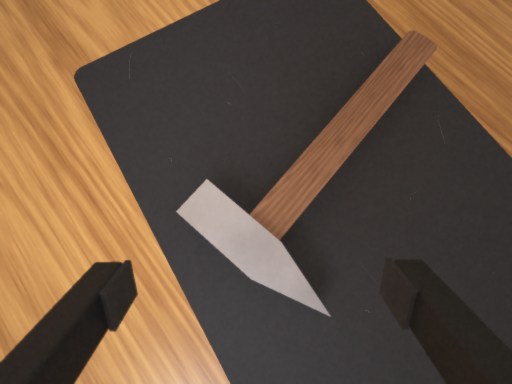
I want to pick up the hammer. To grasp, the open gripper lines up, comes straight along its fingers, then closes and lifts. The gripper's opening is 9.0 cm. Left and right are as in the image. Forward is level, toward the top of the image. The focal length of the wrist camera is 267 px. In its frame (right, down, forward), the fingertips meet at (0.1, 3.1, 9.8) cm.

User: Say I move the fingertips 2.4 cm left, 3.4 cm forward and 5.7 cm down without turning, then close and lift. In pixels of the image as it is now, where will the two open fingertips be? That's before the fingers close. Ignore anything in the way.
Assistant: (144, 212) and (292, 211)

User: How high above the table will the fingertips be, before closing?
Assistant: 0.5 cm

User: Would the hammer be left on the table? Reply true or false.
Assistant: true

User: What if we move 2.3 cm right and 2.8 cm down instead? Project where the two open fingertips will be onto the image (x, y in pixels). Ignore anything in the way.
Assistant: (210, 273) and (403, 272)

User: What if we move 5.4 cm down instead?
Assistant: (178, 271) and (338, 270)

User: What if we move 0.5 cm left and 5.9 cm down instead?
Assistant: (170, 271) and (326, 270)
